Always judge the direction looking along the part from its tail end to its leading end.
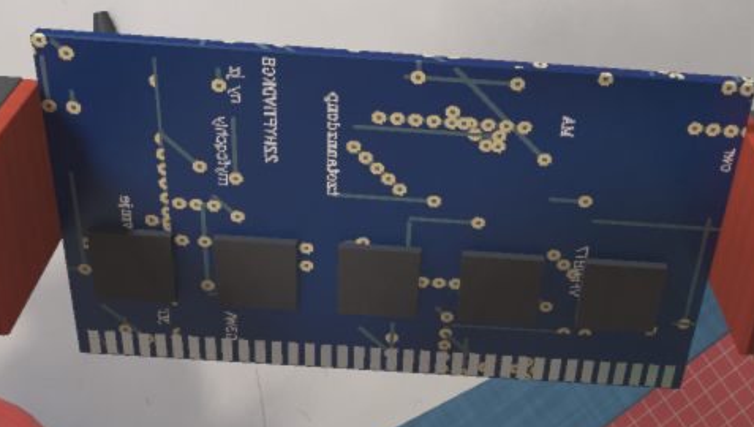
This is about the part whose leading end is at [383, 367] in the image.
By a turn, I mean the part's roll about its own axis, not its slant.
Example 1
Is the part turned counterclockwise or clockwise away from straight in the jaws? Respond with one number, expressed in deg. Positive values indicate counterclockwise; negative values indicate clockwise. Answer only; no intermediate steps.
-3

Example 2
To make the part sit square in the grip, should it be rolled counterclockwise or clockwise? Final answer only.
counterclockwise
